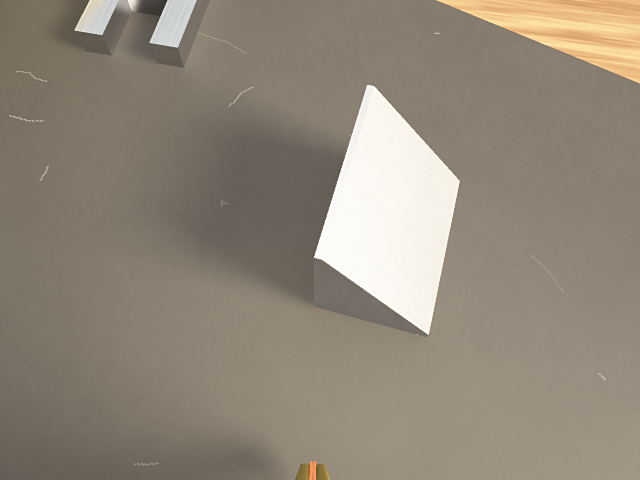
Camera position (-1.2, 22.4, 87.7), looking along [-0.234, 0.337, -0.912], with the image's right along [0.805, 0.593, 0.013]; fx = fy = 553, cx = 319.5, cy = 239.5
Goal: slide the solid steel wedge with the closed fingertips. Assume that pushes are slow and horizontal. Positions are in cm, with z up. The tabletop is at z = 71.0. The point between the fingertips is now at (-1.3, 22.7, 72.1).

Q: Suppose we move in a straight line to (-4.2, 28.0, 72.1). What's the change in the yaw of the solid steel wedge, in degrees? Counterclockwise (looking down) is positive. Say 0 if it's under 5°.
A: -8

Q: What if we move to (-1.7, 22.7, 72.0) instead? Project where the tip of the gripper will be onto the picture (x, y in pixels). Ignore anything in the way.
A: (300, 467)
